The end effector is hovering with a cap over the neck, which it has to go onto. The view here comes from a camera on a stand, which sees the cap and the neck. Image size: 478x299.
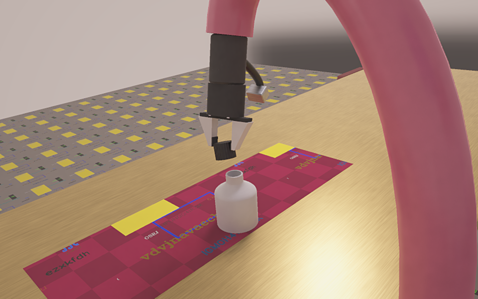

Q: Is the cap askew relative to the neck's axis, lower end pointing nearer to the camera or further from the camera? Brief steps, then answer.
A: If it were straight, the cap would be seen about 66° from end-on
It's seen about 82° from end-on
Its back end leans 82 - 66 = 16° further from the camera, so its lower end points nearer to the camera
Answer: nearer

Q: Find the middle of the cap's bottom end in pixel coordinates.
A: (226, 158)

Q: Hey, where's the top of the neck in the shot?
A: (234, 173)

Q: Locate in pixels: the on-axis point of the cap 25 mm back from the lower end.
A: (223, 142)

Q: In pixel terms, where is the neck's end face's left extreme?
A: (225, 174)

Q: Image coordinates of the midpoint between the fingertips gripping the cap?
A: (223, 147)

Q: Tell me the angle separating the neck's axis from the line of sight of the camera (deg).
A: 64°

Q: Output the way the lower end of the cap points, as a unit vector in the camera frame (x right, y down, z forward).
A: [0.17, 0.98, 0.12]

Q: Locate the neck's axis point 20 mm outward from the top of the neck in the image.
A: (233, 162)

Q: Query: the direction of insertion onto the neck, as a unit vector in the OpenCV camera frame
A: [0.06, 0.92, 0.39]

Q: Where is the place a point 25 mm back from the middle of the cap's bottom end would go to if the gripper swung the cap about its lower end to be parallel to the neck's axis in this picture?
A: (225, 143)

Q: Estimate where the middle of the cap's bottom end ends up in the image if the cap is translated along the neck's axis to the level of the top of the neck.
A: (227, 171)
